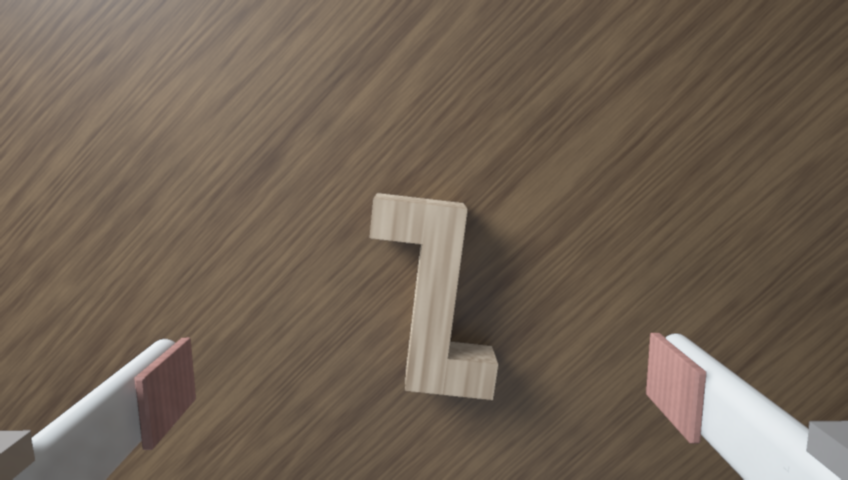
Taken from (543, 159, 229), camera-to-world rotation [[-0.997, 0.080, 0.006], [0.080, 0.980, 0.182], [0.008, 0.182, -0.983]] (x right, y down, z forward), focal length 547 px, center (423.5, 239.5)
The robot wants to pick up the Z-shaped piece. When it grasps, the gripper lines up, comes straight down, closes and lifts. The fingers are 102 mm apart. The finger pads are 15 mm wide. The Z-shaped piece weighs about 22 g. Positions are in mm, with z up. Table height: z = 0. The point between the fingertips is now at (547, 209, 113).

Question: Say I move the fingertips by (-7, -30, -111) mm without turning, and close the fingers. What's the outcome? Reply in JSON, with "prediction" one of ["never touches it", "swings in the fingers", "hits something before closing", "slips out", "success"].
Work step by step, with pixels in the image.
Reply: Open fingertips: (307, 187) and (553, 185)
Their height above the table: 3 mm
Way in: clear.
The fingers overlap it by 17 mm from their tips.
They meet a corner or a slope.
That's too steep for friction to hold.
Answer: {"prediction": "slips out"}

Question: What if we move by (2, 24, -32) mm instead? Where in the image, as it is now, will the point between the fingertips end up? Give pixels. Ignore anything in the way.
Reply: (422, 397)

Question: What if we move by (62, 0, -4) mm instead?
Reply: (155, 379)

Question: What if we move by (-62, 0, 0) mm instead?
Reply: (699, 344)

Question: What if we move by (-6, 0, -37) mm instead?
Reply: (442, 311)
